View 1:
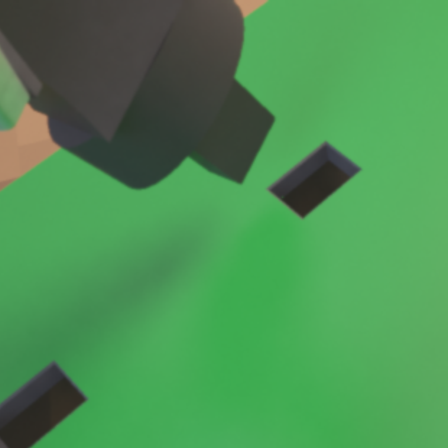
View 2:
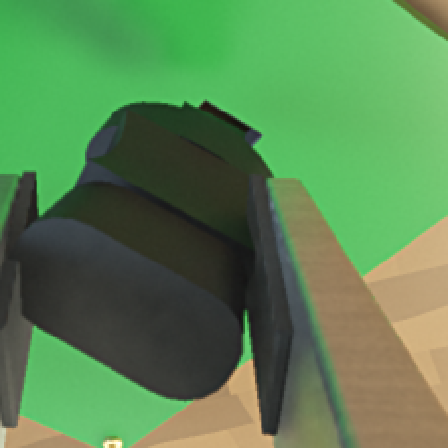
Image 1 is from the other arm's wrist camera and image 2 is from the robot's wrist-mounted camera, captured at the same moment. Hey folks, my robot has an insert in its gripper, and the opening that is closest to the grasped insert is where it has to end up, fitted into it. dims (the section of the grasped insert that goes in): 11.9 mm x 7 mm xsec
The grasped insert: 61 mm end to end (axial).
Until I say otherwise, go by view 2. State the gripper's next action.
Tilt the insert's back end 10 degrees to the right and 21 degrees away from the viewer, pivoting on its tip. Roll it 13 degrees clockwise, as seen from its back end. Shift the insert 2.3 mm to the right and 9.4 mm away from the viewer. Then slide it straight in.
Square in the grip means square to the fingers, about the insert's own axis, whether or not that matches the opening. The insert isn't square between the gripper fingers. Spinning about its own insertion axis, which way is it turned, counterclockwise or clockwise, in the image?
clockwise
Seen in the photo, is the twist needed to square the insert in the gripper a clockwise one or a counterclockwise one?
It's a counterclockwise twist.
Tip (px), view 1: (243, 146)
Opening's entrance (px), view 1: (314, 179)
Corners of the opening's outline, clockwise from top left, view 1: (268, 188), (325, 142), (359, 169), (302, 217)
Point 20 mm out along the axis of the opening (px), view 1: (294, 93)
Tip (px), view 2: (206, 132)
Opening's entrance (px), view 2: (219, 133)
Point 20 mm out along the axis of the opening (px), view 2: (225, 205)
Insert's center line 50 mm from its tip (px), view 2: (142, 266)
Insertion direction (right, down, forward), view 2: [0.04, -0.63, 0.77]
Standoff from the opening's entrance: 11.2 mm
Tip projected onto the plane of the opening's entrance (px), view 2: (203, 94)
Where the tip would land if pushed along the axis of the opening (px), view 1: (259, 190)
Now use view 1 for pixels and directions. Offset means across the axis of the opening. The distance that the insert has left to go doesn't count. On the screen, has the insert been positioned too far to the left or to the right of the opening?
It has been positioned too far to the left.
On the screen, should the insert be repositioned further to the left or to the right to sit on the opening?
It should be repositioned further to the right.
